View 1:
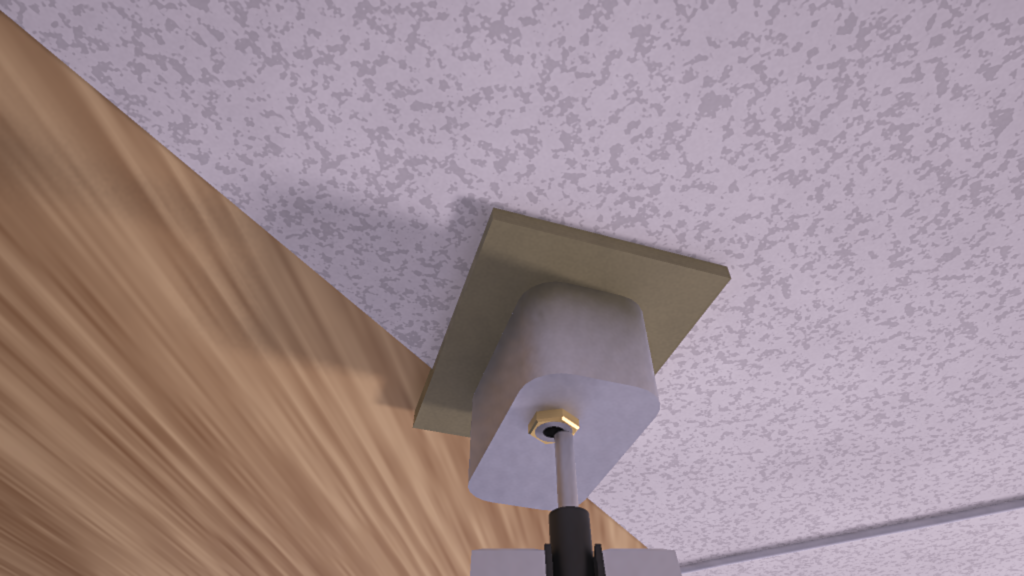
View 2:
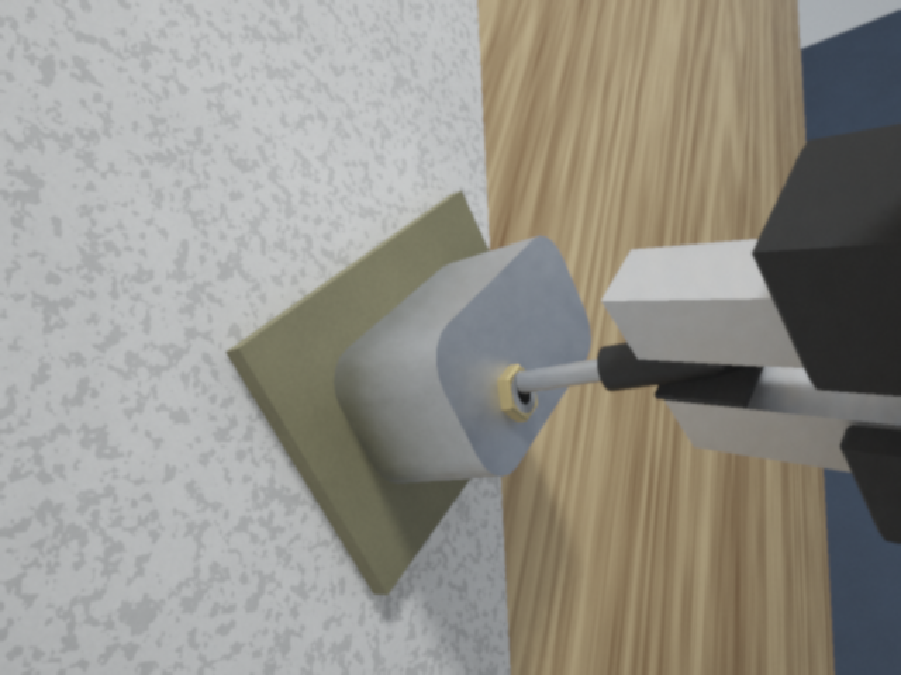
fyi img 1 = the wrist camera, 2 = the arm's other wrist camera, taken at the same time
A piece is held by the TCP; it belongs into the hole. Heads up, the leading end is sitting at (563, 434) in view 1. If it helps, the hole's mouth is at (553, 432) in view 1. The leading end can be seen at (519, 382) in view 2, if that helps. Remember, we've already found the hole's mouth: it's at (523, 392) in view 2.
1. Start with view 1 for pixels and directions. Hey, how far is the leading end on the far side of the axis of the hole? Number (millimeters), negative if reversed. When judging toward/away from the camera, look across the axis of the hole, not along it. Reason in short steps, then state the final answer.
View 1: leading end at (563, 434), hole at (553, 432)
View 2: leading end at (519, 382), hole at (523, 392)
Let g be the gap along the axis, d the offset away from view 1's camera, and s the offset to the right in view 1
s ≈ 2.0 mm
In view 1 it looks 0.5 mm out along the axis: 0.85 g + 0.53 d = 0.5
In view 2 it looks -1.8 mm across the axis (down is positive): -0.78 d - 0.63 s = -1.8
Solving: g = 0.2 mm, d = 0.7 mm
Answer: 0.7

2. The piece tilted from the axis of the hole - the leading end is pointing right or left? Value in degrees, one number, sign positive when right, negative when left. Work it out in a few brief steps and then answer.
Leading end at (563, 434)
20 mm back along its center line: (569, 525)
If it were straight, that would be at (569, 525)
The difference has a component of 0.3 px right
At about 5.3 px/mm, that's 0.3 / 5.3 = 0.1 mm
Its tail end leans asin(0.1 / 20) = 0° that way
Answer: 0

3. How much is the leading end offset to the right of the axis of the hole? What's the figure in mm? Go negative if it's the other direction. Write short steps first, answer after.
Leading end at (563, 434), hole at (553, 432)
Gap along the axis ≈ 0.2 mm
Pushed straight in, it lands at (563, 433)
Its miss has a component of 9.7 px right
Scale that way ≈ 4.75 px/mm
Offset = 9.7 / 4.75 = 2.0 mm
Answer: 2.0
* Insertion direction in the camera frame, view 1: [0.00, -0.71, 0.70]
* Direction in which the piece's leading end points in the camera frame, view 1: [0.00, -0.71, 0.71]
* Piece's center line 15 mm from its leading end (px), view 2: (592, 371)
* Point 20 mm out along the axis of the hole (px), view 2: (622, 377)
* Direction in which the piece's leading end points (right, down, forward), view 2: [-0.77, 0.17, 0.62]
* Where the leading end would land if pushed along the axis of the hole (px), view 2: (519, 383)
